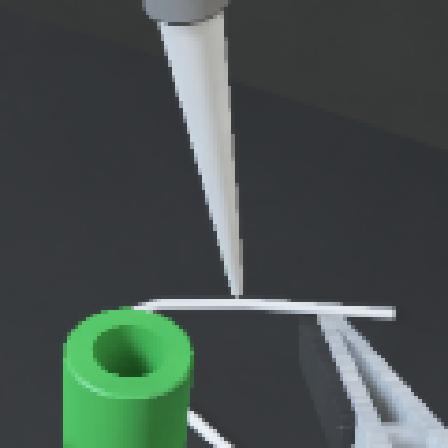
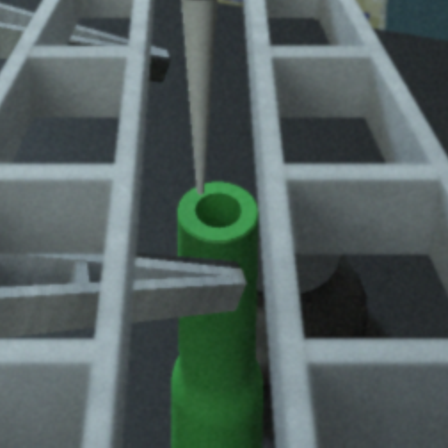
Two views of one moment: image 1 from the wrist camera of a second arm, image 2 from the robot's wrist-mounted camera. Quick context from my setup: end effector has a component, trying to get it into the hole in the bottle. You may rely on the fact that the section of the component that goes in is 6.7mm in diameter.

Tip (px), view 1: [237, 292]
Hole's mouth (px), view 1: [129, 350]
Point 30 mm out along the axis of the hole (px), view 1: [140, 158]
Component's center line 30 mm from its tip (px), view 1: [200, 71]
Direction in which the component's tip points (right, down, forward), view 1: [0.21, 0.78, 0.59]
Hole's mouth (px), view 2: [218, 210]
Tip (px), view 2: [200, 192]
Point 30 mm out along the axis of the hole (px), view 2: [219, 82]
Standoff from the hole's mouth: 16 mm
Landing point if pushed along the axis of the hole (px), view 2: [200, 260]
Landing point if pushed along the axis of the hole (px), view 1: [225, 386]
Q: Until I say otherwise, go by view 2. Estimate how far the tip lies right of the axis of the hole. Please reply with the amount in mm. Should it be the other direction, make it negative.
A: -3
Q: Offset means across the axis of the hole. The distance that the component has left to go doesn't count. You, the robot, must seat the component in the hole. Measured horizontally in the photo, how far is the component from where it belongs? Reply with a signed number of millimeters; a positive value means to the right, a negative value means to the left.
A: -3 mm
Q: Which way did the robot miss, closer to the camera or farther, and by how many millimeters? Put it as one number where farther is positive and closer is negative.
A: -13 mm
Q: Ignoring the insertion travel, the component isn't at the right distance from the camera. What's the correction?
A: Move it farther from the camera.
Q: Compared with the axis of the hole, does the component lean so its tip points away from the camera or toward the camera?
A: Toward
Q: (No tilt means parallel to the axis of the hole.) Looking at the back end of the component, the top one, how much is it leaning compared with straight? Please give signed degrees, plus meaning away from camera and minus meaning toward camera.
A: +12°
